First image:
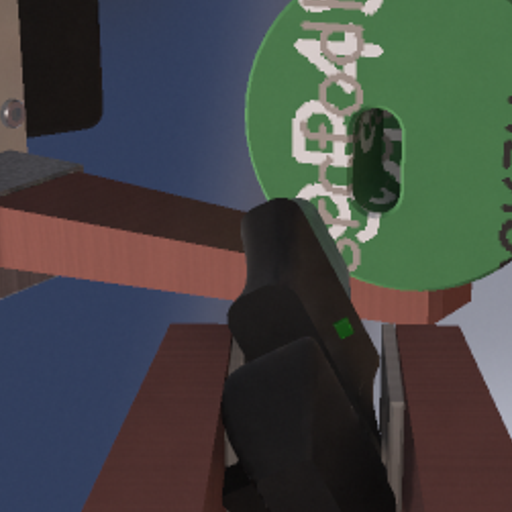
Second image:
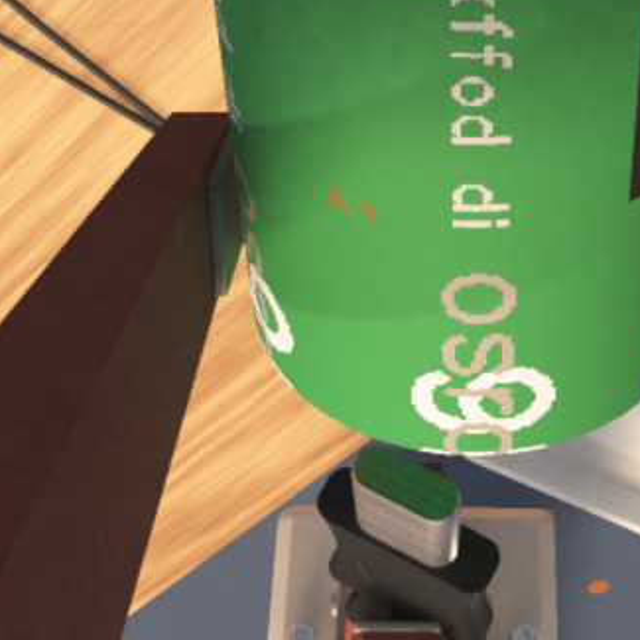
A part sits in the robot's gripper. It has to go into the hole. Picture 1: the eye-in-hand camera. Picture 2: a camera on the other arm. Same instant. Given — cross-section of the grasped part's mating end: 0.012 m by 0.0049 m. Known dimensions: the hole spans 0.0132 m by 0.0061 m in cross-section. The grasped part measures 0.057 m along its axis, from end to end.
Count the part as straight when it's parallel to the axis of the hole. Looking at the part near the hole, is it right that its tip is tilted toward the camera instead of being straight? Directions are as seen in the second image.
Yes
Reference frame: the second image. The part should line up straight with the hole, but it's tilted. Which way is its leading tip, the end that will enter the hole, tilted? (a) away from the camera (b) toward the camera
b
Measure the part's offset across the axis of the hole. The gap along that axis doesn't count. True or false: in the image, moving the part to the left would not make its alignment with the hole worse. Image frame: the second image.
False
